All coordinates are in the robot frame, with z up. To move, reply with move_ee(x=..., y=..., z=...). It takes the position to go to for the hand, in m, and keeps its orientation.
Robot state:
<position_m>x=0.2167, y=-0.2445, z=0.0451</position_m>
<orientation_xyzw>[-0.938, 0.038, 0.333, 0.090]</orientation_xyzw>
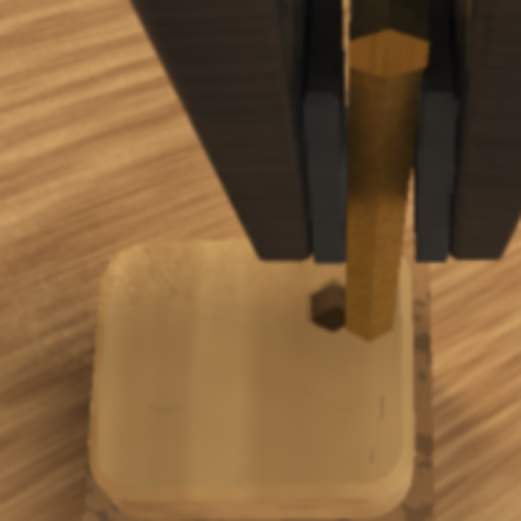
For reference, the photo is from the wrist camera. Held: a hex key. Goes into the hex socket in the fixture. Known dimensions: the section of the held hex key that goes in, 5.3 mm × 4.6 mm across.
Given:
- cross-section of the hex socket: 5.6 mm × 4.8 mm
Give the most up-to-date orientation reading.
[-0.938, 0.038, 0.333, 0.090]
